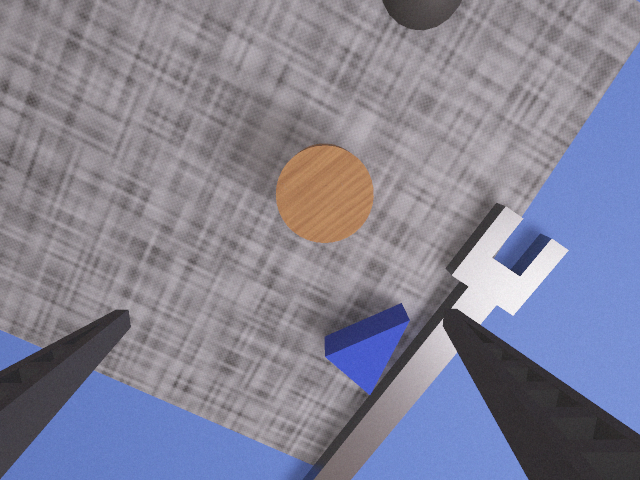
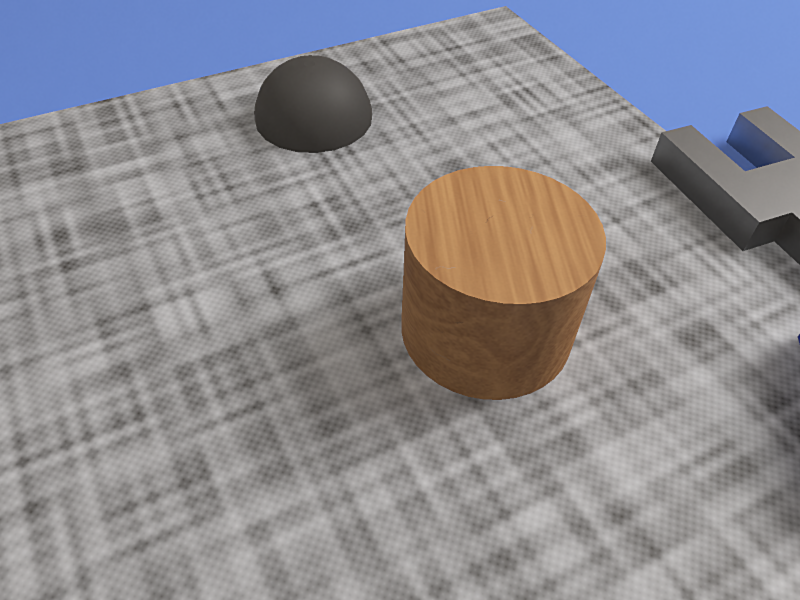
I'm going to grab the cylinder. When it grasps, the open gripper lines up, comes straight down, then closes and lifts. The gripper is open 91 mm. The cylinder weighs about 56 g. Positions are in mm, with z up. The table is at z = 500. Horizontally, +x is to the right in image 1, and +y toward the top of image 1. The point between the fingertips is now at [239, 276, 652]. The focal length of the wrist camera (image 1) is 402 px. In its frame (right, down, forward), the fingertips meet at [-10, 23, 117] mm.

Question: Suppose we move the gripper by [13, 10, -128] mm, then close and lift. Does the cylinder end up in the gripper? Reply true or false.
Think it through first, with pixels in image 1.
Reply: Open fingertips: [249, 206] and [403, 205]
Their height above the table: 24 mm
Way in: clear.
The fingers overlap it by 18 mm from their tips.
Width at the pads: 51 mm
Once gripped, the pads press on it about 15° from head-on.
Weight: about 56 g
Center of mass: [324, 190], 9 mm horizontally from the middle of where it's gripped
The pads can hold that.
Answer: true
